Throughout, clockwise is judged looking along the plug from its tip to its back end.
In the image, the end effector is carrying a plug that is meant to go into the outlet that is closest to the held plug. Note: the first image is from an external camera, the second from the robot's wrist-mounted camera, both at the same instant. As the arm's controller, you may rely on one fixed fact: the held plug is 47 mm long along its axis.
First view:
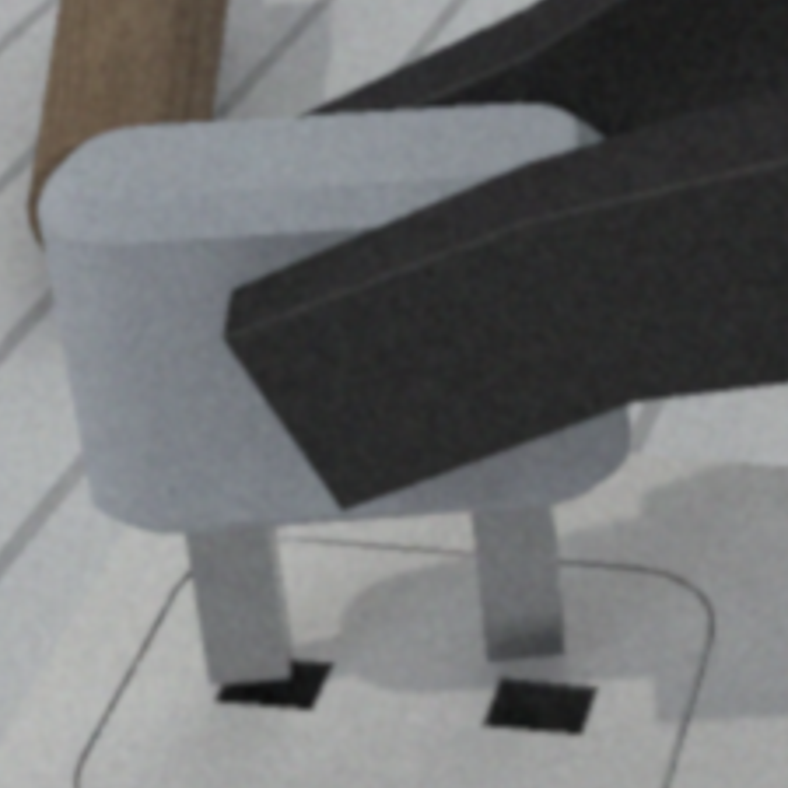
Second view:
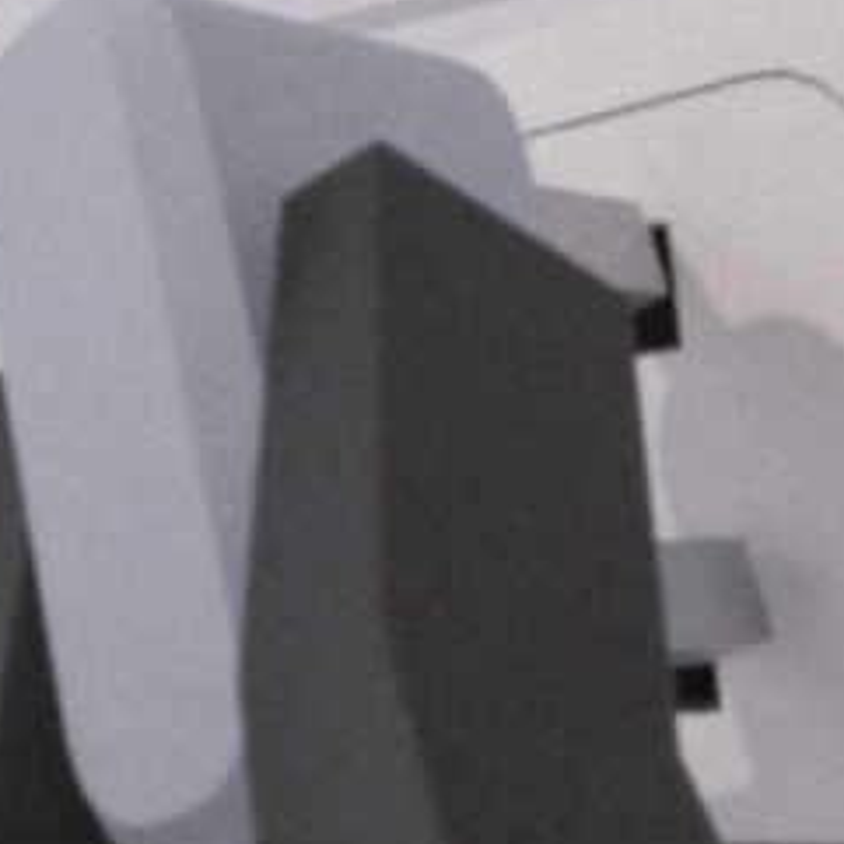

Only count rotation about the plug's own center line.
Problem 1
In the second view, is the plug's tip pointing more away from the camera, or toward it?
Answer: Away
